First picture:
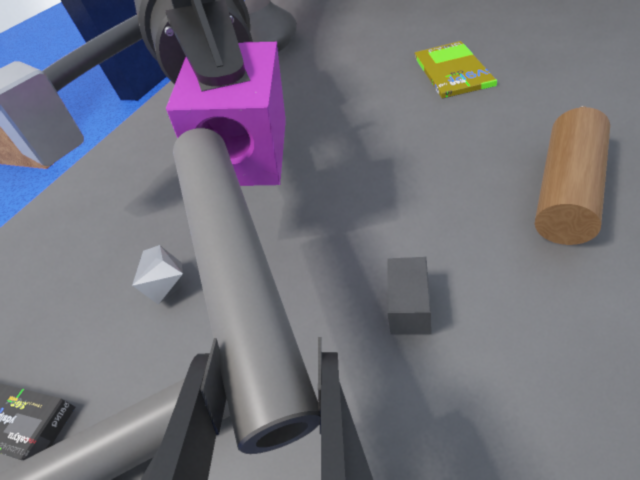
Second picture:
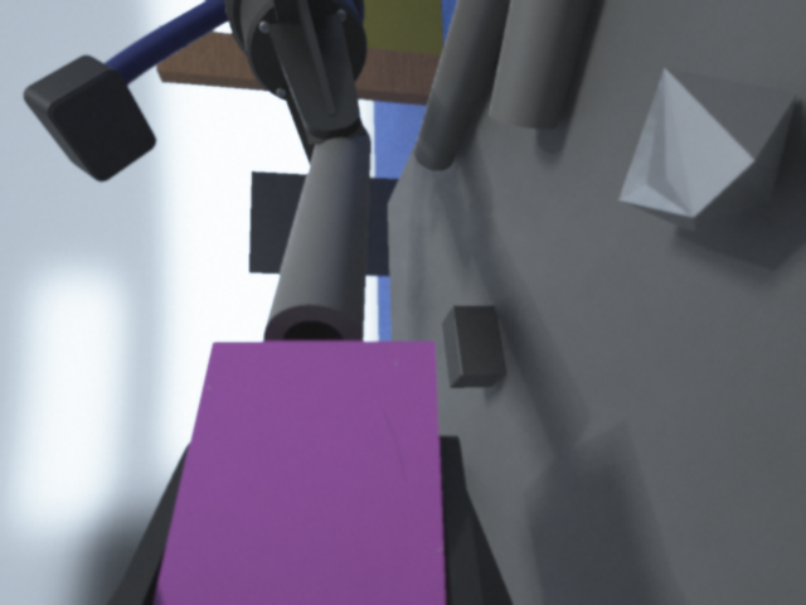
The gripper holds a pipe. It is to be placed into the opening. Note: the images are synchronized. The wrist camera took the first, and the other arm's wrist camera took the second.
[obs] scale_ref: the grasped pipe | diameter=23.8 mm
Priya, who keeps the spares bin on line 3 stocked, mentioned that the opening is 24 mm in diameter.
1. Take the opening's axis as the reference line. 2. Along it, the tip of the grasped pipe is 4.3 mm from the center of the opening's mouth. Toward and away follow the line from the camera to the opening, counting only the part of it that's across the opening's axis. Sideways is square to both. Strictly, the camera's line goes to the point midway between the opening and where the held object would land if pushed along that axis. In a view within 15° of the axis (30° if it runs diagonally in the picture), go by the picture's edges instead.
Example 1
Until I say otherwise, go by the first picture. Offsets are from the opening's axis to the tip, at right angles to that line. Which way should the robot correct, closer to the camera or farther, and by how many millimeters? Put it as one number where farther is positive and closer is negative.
-6 mm

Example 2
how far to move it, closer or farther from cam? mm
closer, 6 mm

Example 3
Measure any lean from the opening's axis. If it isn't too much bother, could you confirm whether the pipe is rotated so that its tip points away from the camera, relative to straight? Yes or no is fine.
Yes

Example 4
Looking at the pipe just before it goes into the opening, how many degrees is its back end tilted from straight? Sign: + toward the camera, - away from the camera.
+11°

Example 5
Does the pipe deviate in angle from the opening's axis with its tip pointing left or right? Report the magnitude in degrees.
left, 18°

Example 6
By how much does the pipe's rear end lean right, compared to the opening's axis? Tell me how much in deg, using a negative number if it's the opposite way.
18
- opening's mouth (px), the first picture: (224, 141)
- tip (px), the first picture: (200, 150)
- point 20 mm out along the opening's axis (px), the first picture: (217, 171)
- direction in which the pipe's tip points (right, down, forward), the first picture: [-0.35, -0.71, 0.61]
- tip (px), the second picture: (313, 344)
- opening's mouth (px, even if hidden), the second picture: (312, 379)
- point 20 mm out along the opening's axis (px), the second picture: (319, 310)
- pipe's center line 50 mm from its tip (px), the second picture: (330, 236)
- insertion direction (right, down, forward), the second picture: [0.00, 0.85, -0.53]
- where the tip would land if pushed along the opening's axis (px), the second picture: (311, 360)
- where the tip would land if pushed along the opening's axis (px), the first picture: (201, 144)
